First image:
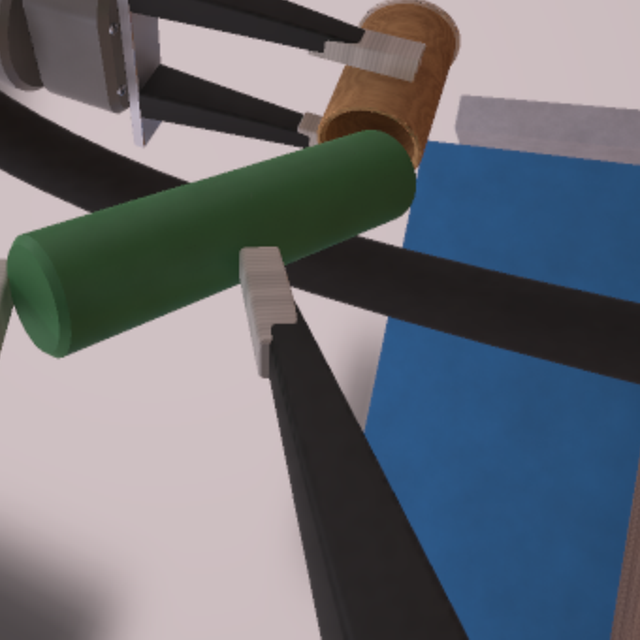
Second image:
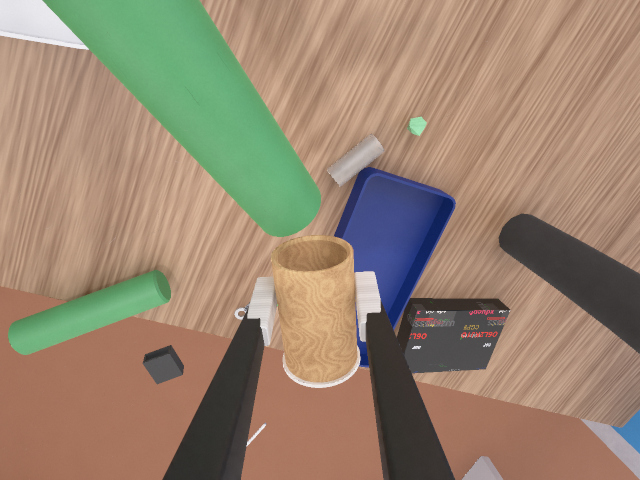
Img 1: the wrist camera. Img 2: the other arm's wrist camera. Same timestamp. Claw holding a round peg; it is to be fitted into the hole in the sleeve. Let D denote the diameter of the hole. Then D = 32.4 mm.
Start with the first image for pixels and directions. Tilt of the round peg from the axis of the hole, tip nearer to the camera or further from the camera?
further
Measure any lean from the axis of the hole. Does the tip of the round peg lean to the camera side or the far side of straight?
It leans to the far side, by 19.4°.
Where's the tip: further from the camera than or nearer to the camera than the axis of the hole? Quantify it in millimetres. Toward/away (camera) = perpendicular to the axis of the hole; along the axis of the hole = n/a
8.9 mm nearer
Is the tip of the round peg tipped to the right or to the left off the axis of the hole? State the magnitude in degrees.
31.4 degrees right
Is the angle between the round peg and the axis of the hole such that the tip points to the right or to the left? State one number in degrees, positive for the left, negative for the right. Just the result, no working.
-31.4
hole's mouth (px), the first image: [367, 146]
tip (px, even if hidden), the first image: [379, 174]
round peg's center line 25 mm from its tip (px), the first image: [329, 192]
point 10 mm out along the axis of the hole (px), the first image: [360, 165]
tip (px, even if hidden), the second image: [290, 209]
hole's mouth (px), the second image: [312, 251]
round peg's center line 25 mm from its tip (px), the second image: [264, 175]
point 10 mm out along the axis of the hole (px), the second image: [310, 232]
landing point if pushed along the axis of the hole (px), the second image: [294, 245]
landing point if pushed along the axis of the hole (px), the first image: [392, 136]
